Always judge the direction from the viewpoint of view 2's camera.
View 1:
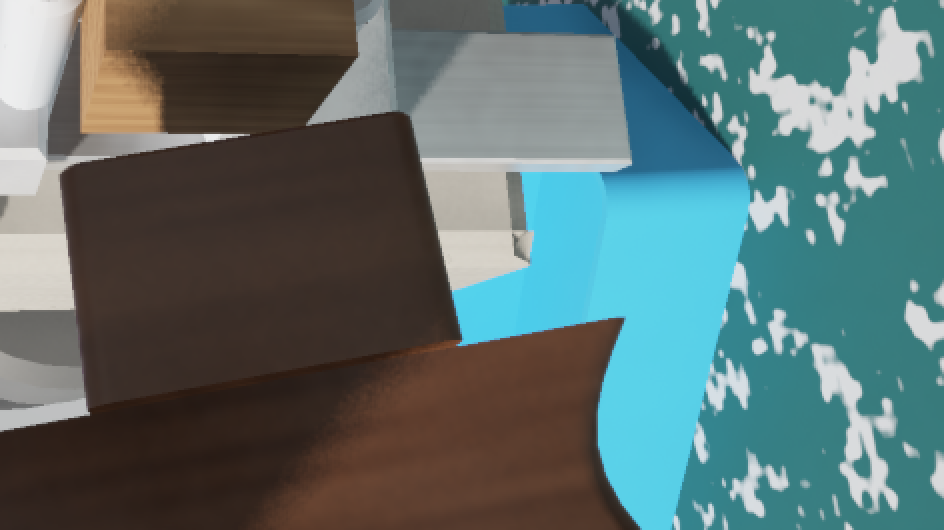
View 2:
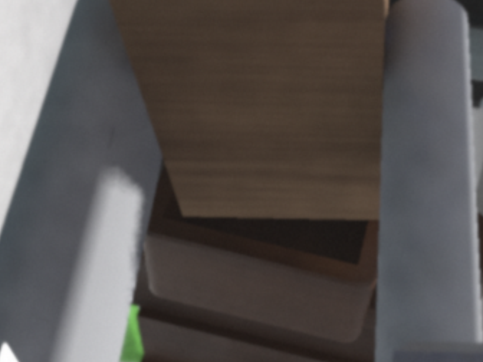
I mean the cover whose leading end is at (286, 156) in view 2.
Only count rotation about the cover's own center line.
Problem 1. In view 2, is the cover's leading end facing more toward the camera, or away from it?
Toward

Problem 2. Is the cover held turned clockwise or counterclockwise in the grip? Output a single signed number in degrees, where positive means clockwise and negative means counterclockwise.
-2
